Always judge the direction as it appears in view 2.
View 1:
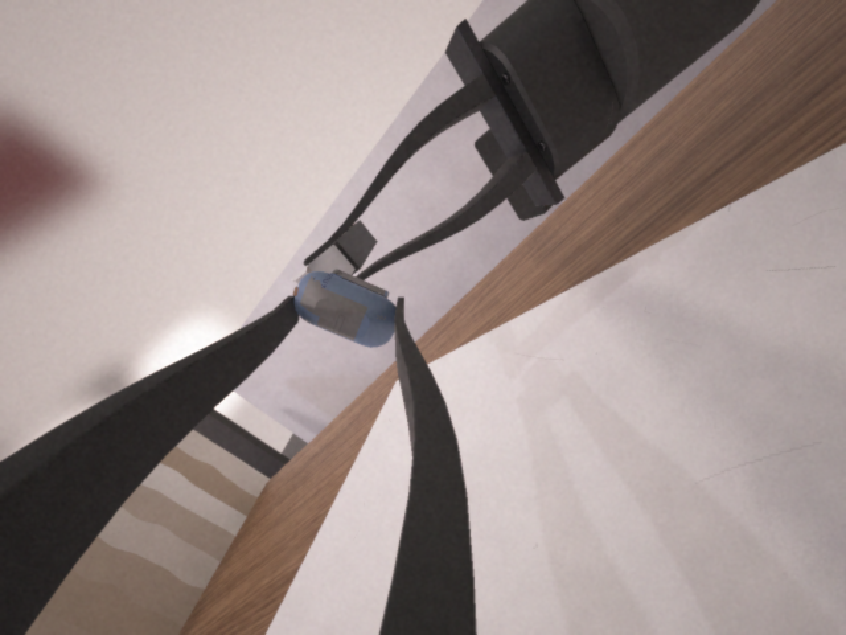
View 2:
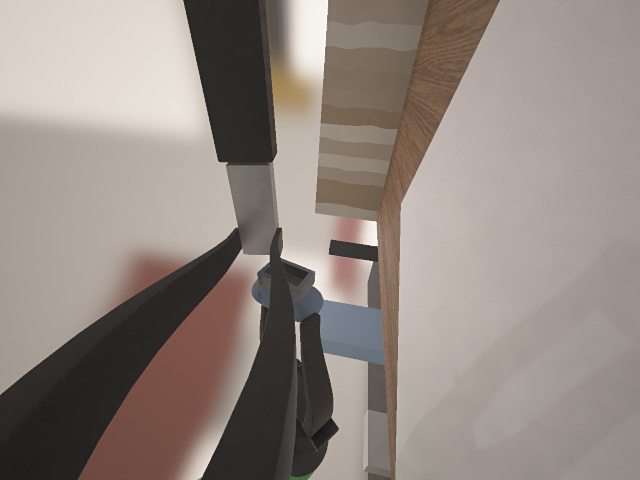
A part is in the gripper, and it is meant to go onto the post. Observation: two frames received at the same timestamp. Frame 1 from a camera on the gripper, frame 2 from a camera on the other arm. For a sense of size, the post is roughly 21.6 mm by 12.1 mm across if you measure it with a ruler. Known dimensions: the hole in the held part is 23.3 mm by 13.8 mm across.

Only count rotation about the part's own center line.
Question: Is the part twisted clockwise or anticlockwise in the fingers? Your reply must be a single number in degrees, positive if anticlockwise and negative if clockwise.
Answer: 24
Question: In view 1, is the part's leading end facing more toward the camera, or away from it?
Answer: Away
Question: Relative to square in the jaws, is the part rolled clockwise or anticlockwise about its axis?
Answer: Anticlockwise
